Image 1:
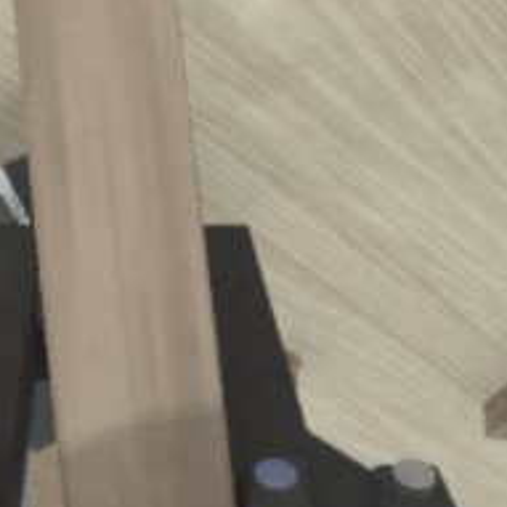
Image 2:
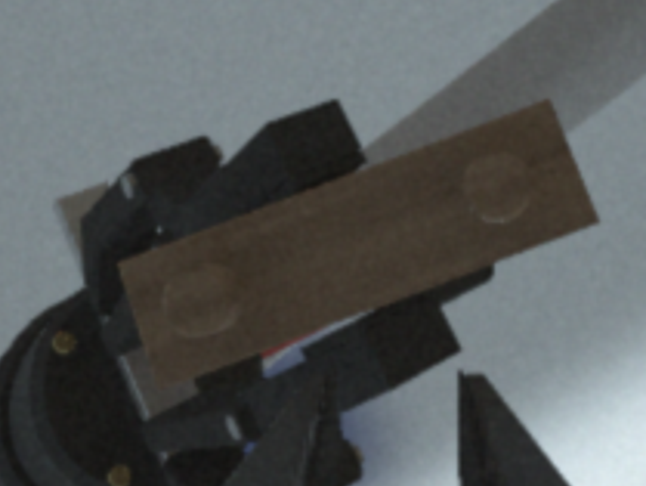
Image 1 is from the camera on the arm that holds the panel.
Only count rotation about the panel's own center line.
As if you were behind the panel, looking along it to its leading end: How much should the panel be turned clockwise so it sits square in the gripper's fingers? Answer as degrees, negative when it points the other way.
+6
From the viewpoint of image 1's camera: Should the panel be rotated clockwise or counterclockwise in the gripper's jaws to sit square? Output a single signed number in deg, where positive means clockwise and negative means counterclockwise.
+6
